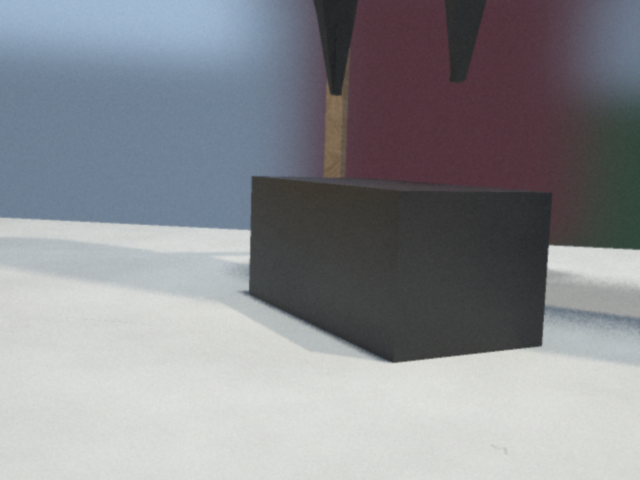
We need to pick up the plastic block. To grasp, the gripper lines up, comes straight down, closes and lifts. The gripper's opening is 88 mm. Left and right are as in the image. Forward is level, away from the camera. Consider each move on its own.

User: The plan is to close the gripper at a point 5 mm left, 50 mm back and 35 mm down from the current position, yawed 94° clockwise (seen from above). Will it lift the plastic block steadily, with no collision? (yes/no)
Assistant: no

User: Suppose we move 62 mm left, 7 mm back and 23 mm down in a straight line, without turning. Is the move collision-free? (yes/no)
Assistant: yes

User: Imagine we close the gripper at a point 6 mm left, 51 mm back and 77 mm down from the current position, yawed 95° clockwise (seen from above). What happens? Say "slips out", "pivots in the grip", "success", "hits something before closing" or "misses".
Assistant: success

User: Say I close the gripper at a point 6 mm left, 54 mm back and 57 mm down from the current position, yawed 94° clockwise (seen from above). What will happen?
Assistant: It's held firmly, and lifts cleanly.

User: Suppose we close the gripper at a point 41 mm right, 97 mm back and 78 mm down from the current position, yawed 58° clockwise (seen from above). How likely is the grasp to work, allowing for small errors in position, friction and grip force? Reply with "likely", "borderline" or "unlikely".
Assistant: unlikely

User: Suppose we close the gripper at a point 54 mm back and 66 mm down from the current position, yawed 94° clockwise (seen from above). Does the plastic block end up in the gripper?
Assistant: Yes

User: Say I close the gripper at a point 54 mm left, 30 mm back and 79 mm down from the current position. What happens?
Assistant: A finger hits the plastic block on the way in.

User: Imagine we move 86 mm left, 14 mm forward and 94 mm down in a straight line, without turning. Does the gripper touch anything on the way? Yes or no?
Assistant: Yes

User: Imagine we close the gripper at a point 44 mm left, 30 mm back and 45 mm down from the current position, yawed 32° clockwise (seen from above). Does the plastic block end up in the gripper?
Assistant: No.

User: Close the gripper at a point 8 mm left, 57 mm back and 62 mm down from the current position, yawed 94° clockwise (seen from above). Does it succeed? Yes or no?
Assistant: Yes

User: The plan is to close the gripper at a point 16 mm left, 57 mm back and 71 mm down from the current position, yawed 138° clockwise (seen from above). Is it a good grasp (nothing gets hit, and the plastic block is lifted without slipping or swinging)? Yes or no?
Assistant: No

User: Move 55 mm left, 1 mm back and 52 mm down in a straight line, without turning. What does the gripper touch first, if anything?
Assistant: The plastic block

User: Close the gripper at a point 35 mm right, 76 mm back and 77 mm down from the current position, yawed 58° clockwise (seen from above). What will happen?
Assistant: It slips out as the fingers close.

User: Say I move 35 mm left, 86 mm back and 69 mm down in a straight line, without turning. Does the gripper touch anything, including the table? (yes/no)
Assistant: yes
